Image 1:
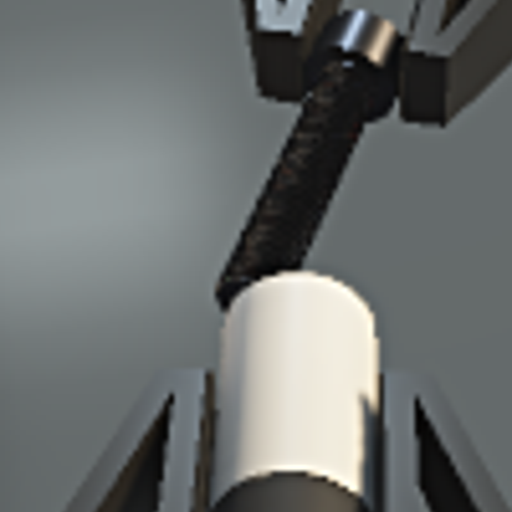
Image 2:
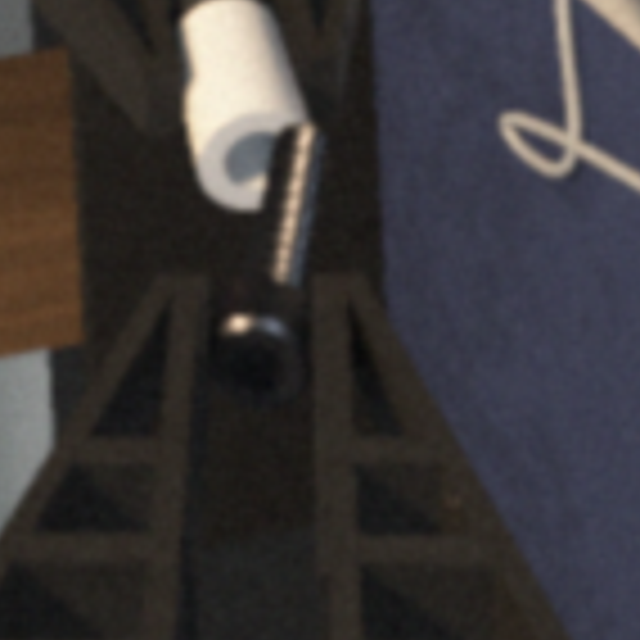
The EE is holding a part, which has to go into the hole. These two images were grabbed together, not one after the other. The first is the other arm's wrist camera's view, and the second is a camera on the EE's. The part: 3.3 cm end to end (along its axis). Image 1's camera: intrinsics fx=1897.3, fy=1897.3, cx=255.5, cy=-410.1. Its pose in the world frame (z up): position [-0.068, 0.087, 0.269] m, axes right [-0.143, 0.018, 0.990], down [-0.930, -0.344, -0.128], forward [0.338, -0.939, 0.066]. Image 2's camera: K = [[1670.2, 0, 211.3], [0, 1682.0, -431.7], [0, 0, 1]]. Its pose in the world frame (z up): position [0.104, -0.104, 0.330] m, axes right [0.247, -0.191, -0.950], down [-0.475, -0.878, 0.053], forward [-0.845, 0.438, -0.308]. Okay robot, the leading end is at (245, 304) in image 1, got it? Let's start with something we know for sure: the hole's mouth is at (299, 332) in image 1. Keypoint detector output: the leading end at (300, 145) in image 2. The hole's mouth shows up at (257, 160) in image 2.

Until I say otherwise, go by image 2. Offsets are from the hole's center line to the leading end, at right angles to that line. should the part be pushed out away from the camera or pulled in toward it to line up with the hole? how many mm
pushed out away from the camera, 1 mm

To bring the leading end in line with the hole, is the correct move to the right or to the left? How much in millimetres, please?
Left, 5 mm

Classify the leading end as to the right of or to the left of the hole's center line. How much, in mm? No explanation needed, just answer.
Right, 5 mm

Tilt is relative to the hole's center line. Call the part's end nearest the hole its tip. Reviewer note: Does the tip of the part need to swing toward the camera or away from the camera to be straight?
The tip needs to swing 11° toward the camera.
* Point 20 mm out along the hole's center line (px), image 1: (305, 173)
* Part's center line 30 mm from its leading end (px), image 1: (357, 66)
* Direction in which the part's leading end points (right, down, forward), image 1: [-0.36, 0.46, -0.81]
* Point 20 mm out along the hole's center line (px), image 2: (295, 303)
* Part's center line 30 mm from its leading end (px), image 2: (261, 342)
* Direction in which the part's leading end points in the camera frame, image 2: [0.17, -0.24, 0.96]
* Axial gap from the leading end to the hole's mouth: 1 mm
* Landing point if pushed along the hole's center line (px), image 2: (299, 139)
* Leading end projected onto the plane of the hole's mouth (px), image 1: (245, 313)
